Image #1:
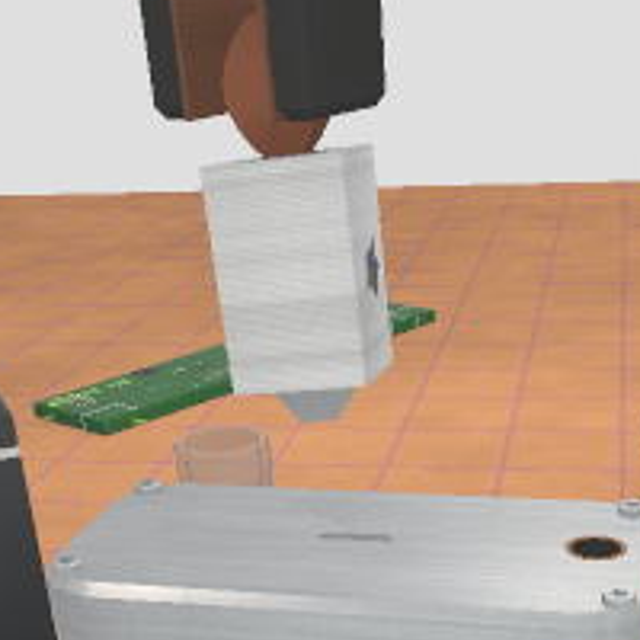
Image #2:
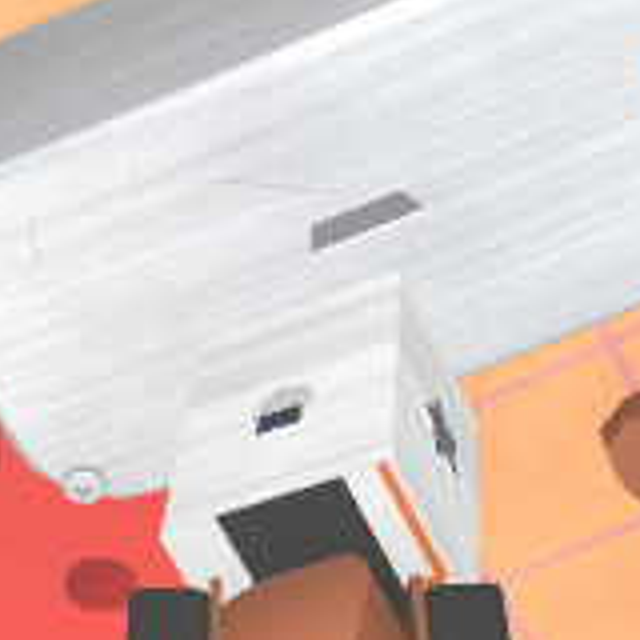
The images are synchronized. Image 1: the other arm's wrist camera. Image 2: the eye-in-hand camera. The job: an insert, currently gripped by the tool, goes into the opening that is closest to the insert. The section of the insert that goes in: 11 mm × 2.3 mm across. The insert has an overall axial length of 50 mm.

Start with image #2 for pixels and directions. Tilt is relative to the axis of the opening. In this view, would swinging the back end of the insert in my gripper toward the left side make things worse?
Yes

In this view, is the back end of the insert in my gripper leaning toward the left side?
Yes

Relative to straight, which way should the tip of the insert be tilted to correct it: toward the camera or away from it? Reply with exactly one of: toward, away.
toward

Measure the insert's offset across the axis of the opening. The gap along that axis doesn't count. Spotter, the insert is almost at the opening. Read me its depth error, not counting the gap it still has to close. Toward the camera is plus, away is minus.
-2 mm

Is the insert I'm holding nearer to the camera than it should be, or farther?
It's farther than it should be.

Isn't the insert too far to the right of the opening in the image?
No

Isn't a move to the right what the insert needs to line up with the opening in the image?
Yes

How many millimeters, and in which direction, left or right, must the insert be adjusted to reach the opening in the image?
3 mm, right
